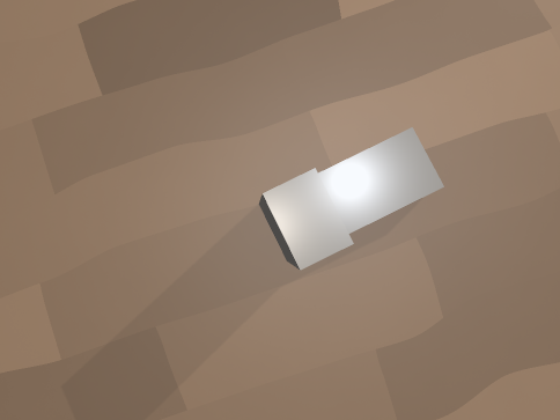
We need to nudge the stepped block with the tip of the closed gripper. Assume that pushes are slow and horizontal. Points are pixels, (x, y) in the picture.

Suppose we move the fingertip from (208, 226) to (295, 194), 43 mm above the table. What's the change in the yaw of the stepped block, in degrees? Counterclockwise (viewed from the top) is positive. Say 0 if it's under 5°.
-8
